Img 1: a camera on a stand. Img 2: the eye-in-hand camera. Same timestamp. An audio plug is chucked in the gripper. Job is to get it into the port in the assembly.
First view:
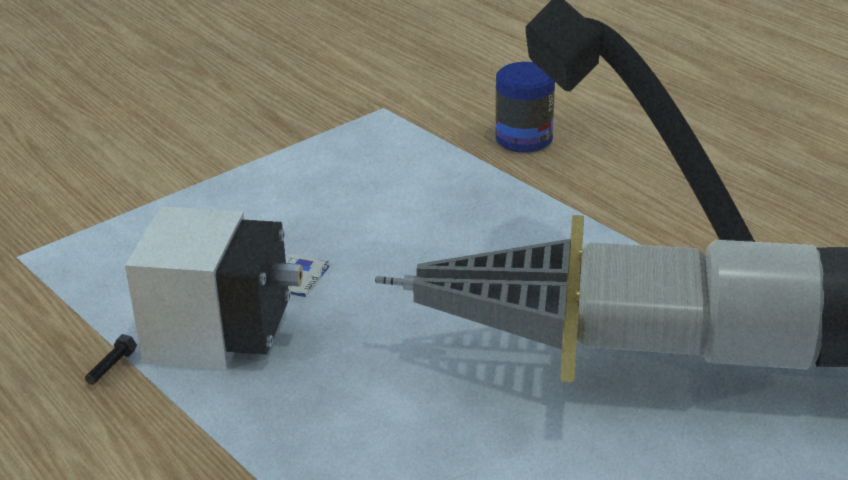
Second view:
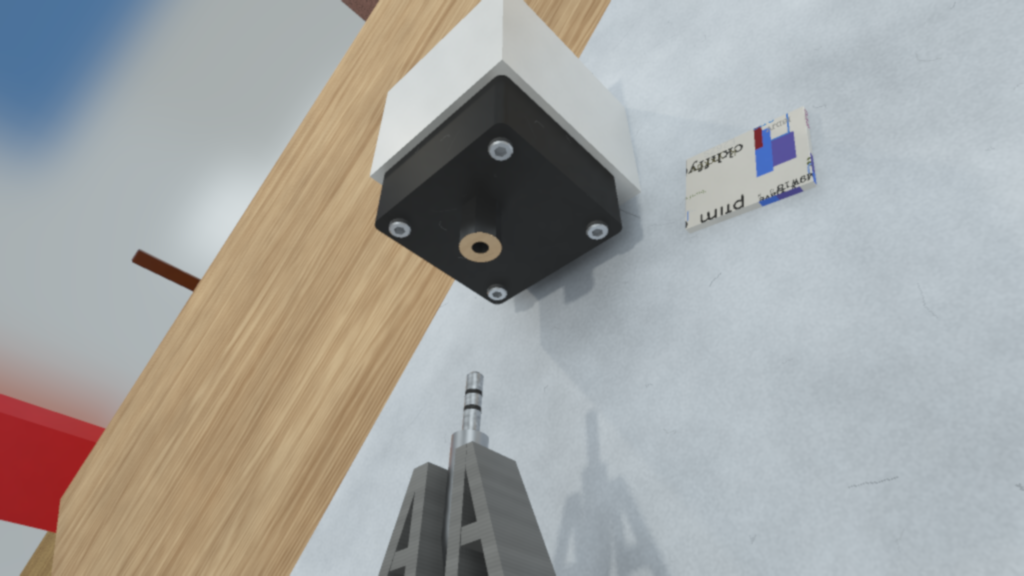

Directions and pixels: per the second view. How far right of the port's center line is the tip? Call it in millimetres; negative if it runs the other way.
0
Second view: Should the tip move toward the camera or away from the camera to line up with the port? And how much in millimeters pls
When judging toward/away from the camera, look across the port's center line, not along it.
Away, 1 mm
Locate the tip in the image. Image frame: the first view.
(375, 279)
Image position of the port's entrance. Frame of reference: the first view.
(300, 275)
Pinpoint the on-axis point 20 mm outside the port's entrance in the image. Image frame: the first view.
(341, 278)
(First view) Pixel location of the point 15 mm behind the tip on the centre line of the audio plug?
(406, 282)
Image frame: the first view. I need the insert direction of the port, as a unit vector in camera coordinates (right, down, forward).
[-0.99, -0.06, 0.14]
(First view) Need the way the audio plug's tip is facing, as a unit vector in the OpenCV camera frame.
[-0.98, -0.09, 0.18]
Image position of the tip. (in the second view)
(475, 374)
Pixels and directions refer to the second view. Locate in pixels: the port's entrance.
(480, 247)
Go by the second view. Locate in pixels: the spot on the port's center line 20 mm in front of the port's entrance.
(477, 312)
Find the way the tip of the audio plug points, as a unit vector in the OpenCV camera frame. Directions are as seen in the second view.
[0.04, -0.78, 0.62]
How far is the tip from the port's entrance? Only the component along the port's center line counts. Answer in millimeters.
36 mm
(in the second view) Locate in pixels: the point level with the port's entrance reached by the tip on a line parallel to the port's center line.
(480, 245)
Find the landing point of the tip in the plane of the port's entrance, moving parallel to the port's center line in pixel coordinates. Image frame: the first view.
(300, 274)
